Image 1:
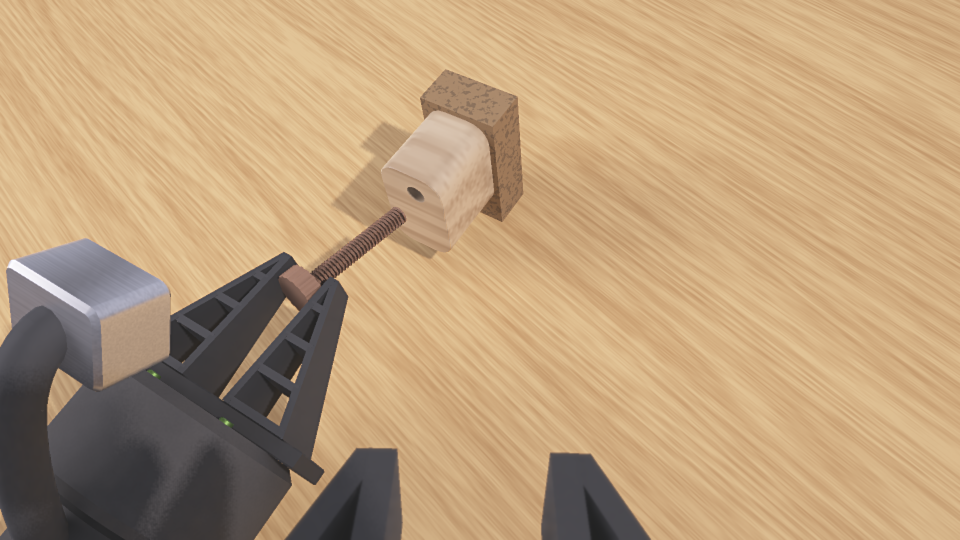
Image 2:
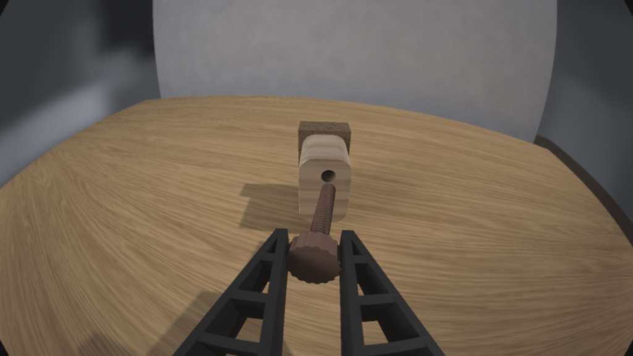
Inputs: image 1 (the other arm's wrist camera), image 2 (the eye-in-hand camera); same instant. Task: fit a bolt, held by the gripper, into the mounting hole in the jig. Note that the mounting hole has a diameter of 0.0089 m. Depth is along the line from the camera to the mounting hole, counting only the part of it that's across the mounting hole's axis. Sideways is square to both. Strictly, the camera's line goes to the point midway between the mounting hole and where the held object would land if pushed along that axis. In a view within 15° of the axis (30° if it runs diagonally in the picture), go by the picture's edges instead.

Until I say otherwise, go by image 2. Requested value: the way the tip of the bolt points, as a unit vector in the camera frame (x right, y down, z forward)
[0.14, -0.42, 0.90]
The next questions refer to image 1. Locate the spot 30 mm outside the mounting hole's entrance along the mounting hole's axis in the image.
(372, 246)
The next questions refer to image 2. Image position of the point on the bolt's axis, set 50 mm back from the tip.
(314, 255)
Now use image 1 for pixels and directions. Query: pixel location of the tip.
(400, 214)
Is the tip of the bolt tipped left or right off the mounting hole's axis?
right
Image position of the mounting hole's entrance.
(415, 194)
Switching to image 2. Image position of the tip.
(328, 189)
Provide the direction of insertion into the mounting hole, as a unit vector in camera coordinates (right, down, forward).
[0.01, -0.54, 0.84]
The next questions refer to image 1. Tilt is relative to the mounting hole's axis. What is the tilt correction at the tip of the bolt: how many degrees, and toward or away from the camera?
2° toward the camera
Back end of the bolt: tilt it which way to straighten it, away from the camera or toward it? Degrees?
Away from the camera, 2°
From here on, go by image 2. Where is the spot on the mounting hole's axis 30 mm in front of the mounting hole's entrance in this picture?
(330, 211)
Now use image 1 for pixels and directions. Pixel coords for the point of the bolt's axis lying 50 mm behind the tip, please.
(306, 288)
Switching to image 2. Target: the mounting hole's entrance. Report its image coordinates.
(328, 176)
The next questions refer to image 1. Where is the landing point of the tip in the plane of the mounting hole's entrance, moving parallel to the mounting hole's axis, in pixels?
(415, 195)
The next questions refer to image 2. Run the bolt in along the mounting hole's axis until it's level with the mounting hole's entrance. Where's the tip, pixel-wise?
(328, 177)
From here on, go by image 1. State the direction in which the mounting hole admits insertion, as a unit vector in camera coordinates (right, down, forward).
[0.53, -0.73, 0.43]
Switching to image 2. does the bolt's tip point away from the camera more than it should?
yes
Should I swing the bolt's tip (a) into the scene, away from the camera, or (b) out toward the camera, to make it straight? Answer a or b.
b
